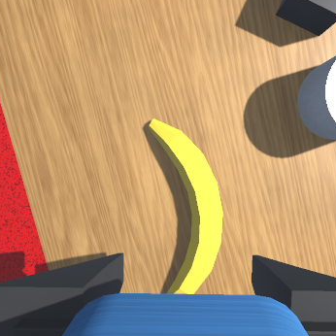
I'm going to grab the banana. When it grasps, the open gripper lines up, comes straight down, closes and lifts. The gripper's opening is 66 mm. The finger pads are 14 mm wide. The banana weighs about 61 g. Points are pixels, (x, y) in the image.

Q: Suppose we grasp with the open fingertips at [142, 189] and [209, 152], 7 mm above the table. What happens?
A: It's held firmly, and lifts cleanly.
